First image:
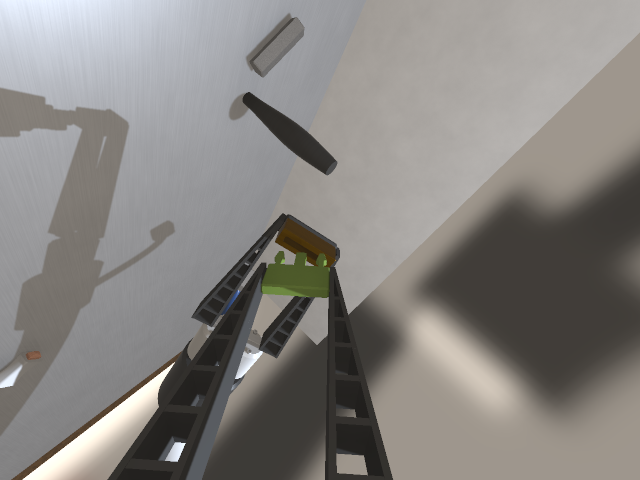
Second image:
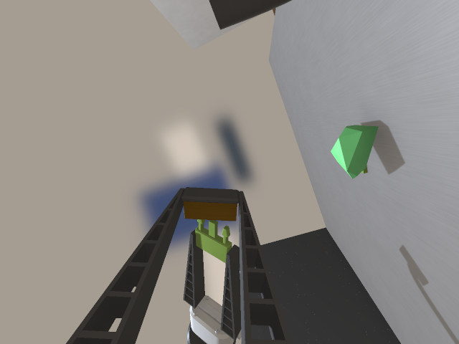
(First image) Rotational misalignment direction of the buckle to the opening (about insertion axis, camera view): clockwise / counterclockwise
counterclockwise
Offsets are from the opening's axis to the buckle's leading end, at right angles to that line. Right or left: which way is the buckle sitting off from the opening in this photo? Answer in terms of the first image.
left
